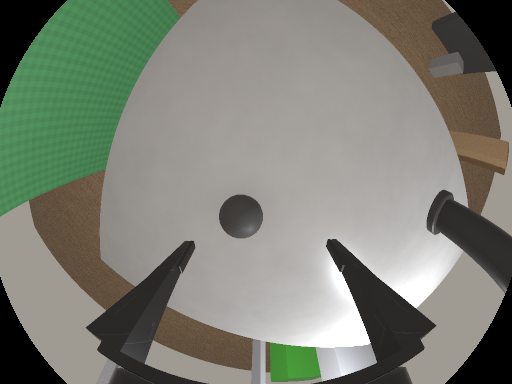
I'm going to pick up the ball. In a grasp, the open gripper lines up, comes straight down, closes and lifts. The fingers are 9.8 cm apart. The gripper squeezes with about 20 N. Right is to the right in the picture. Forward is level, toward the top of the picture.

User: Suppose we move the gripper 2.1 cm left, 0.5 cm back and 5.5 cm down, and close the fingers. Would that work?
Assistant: Yes.

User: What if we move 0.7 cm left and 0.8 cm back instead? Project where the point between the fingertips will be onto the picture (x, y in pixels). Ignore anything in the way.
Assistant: (251, 254)

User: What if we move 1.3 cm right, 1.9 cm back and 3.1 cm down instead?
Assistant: (273, 243)

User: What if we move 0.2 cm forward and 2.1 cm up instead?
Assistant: (260, 263)

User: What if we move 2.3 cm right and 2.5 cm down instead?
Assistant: (287, 228)

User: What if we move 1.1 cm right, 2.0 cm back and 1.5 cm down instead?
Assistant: (273, 254)

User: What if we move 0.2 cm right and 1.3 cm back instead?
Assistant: (263, 260)

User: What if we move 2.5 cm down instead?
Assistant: (260, 228)

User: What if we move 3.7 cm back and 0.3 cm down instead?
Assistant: (260, 278)
